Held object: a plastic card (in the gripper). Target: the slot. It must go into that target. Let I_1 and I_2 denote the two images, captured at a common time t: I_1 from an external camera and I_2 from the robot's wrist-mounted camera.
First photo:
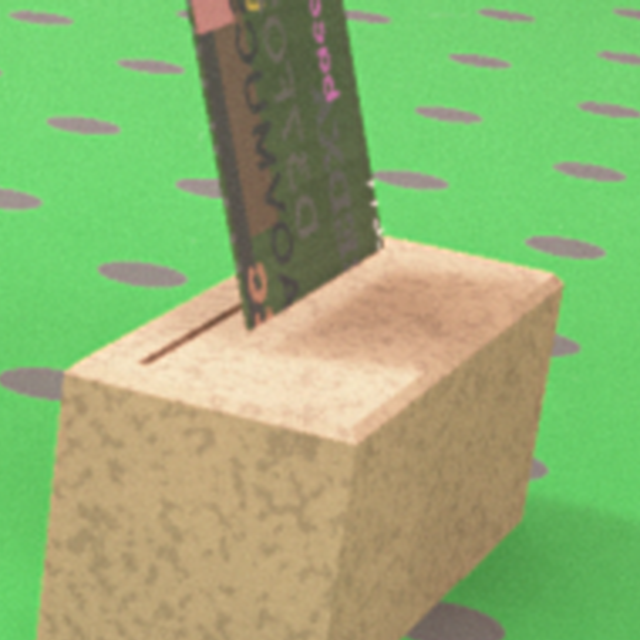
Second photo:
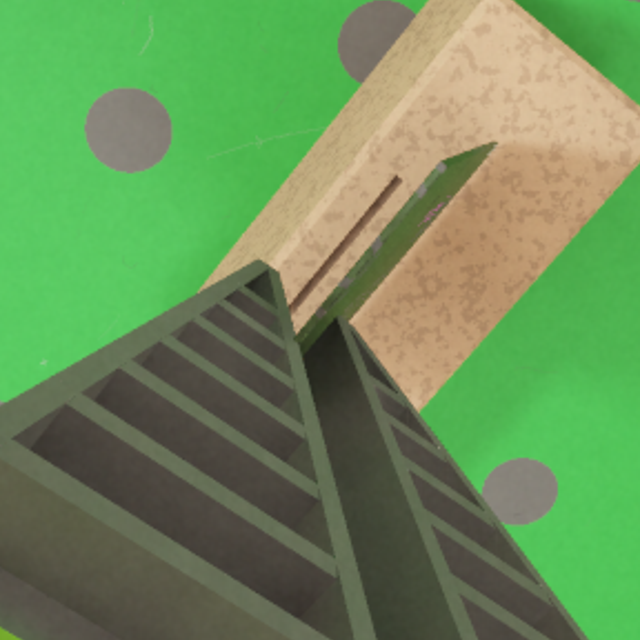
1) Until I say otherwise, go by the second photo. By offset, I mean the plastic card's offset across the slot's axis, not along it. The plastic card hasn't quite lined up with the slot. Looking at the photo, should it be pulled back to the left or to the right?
It should be pulled back to the left.
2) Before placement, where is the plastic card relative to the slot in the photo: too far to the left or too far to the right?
It's too far to the right.
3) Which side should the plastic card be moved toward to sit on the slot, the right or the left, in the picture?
left
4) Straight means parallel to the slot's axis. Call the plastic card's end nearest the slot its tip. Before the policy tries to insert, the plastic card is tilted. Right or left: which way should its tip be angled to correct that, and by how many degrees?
Left, 12 degrees
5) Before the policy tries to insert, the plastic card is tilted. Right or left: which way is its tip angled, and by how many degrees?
Right, 12 degrees
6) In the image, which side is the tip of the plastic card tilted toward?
Right
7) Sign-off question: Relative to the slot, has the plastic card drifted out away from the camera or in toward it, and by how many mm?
In toward the camera, 3.5 mm
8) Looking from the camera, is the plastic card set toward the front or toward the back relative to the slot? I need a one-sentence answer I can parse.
It is set toward the front.
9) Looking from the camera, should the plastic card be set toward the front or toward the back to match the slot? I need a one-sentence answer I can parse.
It should be set toward the back.
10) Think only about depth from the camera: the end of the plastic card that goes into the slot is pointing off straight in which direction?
Away from the camera
